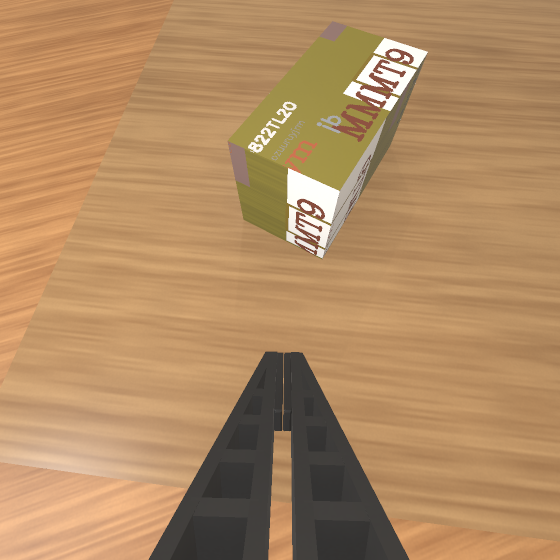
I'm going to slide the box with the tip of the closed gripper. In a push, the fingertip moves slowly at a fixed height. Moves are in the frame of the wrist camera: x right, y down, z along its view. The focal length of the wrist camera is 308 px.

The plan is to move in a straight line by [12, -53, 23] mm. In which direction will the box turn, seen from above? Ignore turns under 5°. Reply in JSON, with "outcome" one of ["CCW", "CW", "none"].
{"outcome": "none"}

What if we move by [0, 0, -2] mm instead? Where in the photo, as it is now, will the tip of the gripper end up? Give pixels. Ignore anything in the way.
[283, 363]

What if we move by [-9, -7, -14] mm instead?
[254, 351]
